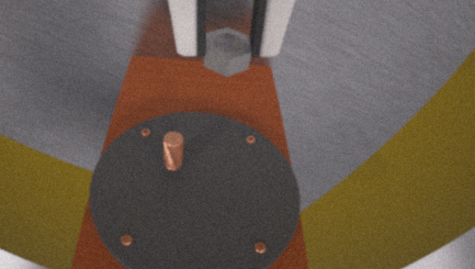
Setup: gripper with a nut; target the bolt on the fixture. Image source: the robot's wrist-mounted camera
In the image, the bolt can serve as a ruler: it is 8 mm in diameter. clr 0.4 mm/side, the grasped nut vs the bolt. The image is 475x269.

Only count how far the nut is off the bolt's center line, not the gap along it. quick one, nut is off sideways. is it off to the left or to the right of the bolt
to the right

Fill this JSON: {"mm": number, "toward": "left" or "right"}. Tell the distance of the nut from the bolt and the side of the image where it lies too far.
{"mm": 15, "toward": "right"}

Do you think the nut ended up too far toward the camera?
Yes

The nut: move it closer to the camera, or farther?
Farther
